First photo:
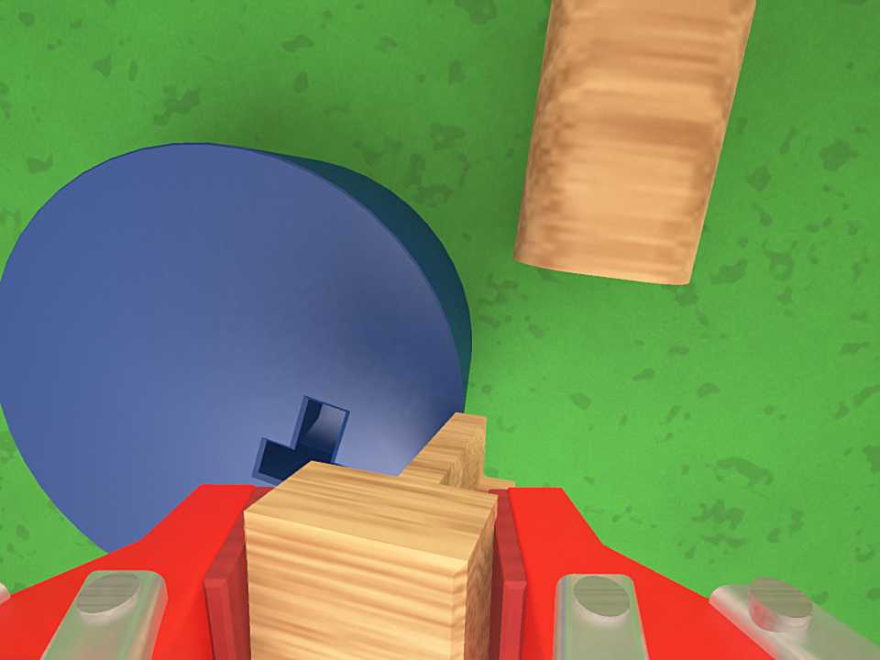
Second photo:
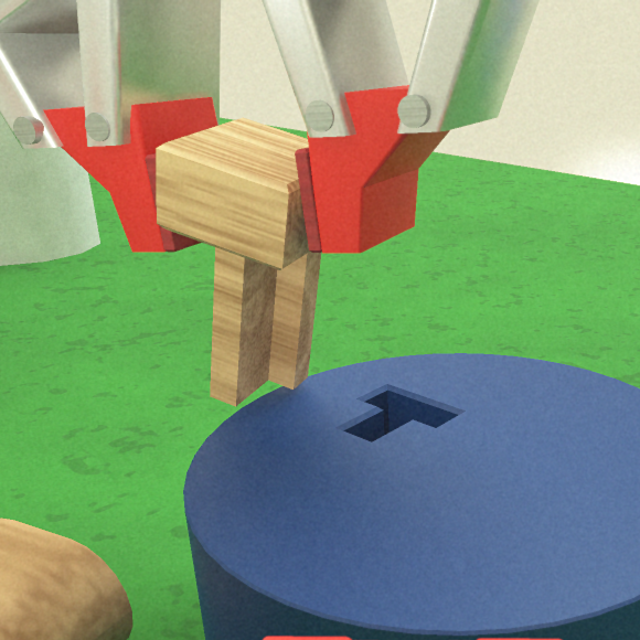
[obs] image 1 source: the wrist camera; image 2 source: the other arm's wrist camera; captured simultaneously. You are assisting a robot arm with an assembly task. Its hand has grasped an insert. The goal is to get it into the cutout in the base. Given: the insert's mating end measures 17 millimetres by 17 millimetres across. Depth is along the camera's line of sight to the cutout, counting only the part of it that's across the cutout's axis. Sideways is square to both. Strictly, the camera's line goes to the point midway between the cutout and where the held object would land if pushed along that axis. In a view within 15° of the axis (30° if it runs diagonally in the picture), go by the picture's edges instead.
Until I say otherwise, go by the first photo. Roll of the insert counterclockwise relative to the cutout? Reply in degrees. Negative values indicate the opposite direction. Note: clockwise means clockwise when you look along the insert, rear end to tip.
17.5
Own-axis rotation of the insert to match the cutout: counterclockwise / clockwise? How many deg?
Clockwise, 17.5°
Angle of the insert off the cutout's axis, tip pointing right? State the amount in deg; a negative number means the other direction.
13.3
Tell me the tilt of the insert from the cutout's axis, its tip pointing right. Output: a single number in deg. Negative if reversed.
13.3
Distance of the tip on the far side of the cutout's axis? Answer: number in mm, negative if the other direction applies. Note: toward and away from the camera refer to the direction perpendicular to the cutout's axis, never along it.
-12
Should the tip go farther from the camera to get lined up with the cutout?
Yes
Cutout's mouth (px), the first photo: (313, 449)
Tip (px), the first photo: (469, 459)
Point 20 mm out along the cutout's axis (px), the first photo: (271, 509)
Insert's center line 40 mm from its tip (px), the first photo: (375, 600)
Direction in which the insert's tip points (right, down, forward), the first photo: [0.31, -0.17, 0.94]
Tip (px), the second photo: (248, 381)
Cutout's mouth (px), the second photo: (391, 415)
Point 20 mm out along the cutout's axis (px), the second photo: (387, 317)
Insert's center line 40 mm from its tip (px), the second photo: (260, 190)
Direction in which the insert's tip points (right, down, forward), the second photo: [-0.22, 0.82, 0.53]
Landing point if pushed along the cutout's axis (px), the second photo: (249, 394)
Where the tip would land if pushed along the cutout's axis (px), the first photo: (469, 451)
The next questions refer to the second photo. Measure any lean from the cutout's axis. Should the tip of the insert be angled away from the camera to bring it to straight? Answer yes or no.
no
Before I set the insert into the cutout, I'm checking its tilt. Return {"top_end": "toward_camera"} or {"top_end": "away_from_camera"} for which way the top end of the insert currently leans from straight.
{"top_end": "toward_camera"}
